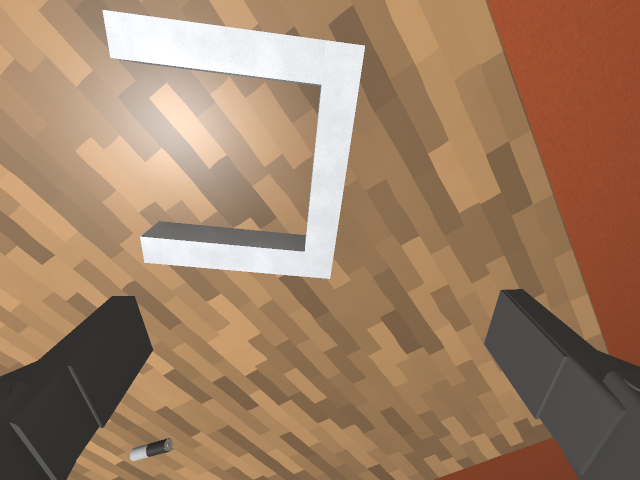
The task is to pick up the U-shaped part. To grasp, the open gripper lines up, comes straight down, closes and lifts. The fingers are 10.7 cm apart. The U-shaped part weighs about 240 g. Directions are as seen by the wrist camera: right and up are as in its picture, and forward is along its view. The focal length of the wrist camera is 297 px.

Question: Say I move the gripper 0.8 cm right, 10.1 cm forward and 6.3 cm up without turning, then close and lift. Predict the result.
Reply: The fingers miss it, and close on air.
